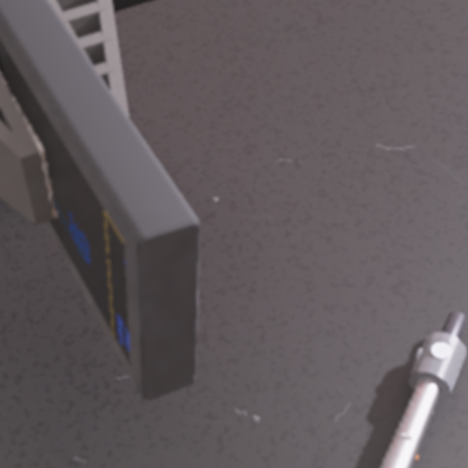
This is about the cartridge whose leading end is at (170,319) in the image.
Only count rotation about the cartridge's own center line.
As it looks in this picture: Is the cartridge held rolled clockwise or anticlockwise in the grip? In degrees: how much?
5° clockwise

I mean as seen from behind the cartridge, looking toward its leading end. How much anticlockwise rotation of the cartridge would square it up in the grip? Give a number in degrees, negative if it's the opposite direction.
-5

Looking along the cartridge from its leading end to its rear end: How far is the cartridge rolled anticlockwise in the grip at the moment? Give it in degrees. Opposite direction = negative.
-5
